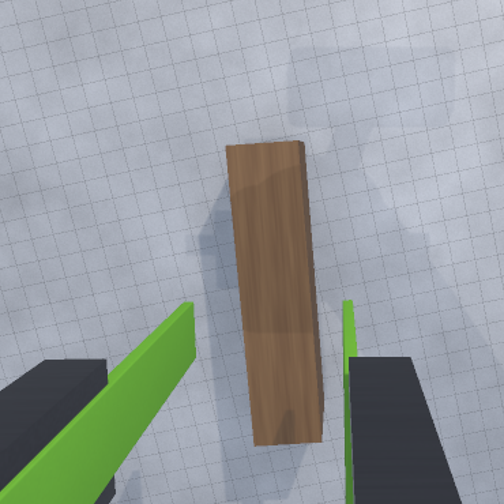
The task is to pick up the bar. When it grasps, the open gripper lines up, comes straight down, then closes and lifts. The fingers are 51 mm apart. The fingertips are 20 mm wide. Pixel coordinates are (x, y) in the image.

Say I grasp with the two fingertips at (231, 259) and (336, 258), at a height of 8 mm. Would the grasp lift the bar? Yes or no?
Yes
